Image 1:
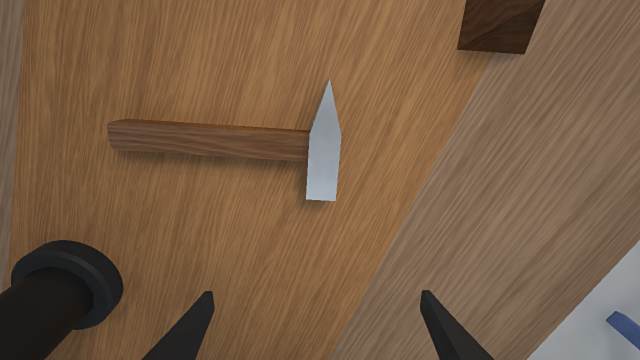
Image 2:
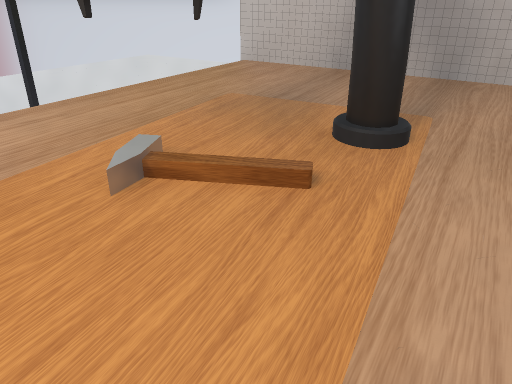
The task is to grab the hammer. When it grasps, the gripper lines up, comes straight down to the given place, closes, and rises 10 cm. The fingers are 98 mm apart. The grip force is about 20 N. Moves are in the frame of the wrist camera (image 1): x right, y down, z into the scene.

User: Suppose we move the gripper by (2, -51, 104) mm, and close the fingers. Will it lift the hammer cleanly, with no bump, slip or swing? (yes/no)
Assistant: yes

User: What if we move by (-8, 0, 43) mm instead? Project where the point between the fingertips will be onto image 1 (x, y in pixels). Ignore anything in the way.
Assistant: (305, 270)

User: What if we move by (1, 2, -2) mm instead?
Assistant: (320, 306)

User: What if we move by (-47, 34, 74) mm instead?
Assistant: (253, 305)

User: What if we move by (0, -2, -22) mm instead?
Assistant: (315, 315)

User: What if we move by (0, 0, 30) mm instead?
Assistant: (317, 278)

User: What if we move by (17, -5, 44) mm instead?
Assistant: (345, 262)

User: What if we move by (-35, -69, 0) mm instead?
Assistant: (244, 153)
